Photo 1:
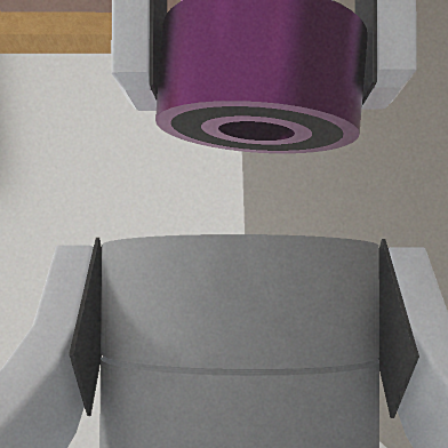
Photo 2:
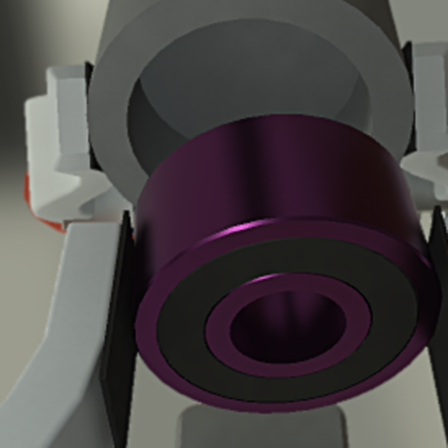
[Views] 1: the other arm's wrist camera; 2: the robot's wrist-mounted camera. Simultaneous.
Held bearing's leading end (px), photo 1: (256, 131)
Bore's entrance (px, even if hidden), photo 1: (239, 247)
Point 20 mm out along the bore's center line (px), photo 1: (240, 127)
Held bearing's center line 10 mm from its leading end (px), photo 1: (261, 71)
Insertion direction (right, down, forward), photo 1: [-0.01, 1.00, -0.03]
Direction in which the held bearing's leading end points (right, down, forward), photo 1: [-0.08, 1.00, 0.00]
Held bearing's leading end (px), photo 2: (272, 224)
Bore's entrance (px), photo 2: (249, 129)
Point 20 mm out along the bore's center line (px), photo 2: (250, 228)
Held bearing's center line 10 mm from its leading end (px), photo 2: (281, 286)
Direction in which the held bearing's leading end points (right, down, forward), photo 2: [-0.06, -0.71, 0.70]
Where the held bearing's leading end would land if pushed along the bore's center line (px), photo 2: (268, 129)
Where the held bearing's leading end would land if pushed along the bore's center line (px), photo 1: (255, 247)
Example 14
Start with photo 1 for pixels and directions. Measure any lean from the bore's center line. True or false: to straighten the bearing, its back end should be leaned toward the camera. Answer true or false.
false
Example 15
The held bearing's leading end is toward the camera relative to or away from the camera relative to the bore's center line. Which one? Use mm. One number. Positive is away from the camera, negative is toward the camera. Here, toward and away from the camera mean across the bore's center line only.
-0.2
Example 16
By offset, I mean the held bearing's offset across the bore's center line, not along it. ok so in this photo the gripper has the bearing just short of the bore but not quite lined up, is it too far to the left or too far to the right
too far to the right
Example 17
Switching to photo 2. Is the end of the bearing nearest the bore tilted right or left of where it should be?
left
